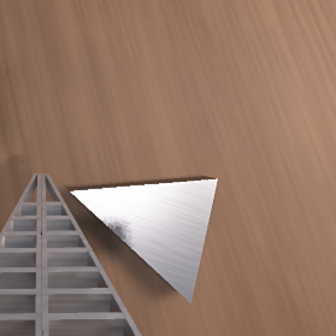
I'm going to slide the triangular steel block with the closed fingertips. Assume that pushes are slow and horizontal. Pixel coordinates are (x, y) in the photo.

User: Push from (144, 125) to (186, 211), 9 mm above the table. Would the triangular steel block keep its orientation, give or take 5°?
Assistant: No
